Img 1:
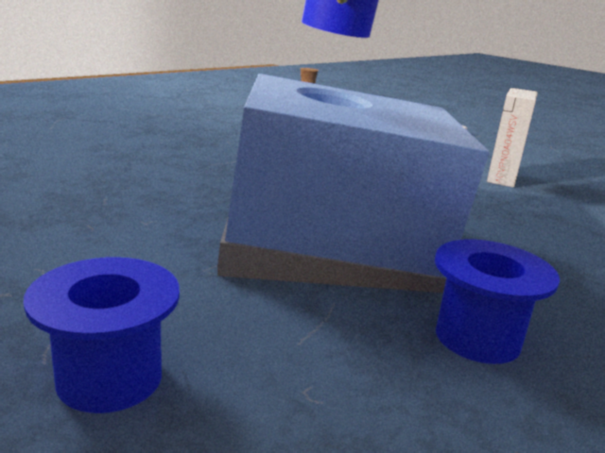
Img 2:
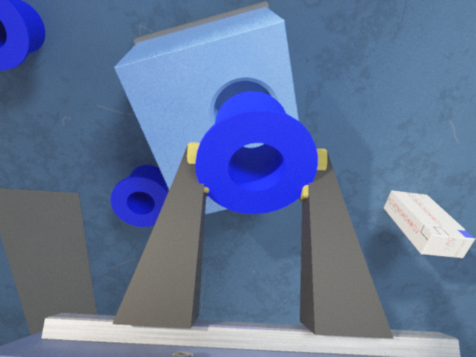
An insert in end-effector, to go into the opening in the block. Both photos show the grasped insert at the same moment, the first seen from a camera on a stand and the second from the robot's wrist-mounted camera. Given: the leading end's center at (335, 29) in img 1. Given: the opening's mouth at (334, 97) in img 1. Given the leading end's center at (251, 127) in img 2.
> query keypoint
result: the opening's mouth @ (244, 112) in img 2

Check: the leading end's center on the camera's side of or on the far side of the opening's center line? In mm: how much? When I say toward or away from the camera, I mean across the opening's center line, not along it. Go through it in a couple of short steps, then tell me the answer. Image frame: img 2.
Img 2: leading end at (251, 127), opening at (244, 112)
Img 1: leading end at (335, 29), opening at (334, 97)
Let g be the gap along the axis, d the offset away from img 2's camera, and s the offset to the right in img 2
s ≈ 1.3 mm
In img 2 it looks 5.7 mm out along the axis: 0.39 g + 0.92 d - 0.01 s = 5.7
In img 1 it looks 25.8 mm out along the axis: 0.98 g + 0.02 d + 0.17 s = 25.8
Solving: g = 26.2 mm, d = -4.9 mm
Answer: camera's side, 4.9 mm
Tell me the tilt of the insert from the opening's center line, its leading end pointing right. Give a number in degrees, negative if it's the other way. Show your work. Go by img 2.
Leading end at (251, 127)
20 mm back along its center line: (254, 155)
If it were straight, that would be at (257, 153)
The difference has a component of 3.4 px left
At about 3.11 px/mm, that's 3.4 / 3.11 = 1.1 mm
Its tail end leans asin(1.1 / 20) = 3° that way, so its leading end points right
Answer: 3
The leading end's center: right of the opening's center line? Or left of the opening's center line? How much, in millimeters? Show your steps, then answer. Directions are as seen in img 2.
Leading end at (251, 127), opening at (244, 112)
Gap along the axis ≈ 26.0 mm
Pushed straight in, it lands at (245, 102)
Its miss has a component of 2.8 px right
Scale that way ≈ 2.25 px/mm
Offset = 2.8 / 2.25 = 1.2 mm
Answer: right, 1.2 mm
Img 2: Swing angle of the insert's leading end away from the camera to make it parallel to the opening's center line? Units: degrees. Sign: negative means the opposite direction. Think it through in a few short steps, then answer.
If it were straight, the insert would be seen about 25° from end-on
It's seen about 27° from end-on
Its tail end leans 27 - 25 = 2° away from the camera, so its leading end points towards the camera
Answer: 2
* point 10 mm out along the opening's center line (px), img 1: (339, 72)
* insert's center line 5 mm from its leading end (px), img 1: (338, 15)
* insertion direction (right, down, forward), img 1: [-0.18, 0.90, 0.40]
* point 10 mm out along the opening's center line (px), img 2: (246, 121)
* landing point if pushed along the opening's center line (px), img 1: (322, 94)
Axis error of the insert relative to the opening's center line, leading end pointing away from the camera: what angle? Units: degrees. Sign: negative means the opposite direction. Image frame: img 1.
3
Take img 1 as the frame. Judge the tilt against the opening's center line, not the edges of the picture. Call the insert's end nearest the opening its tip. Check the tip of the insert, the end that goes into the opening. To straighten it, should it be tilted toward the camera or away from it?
Toward the camera
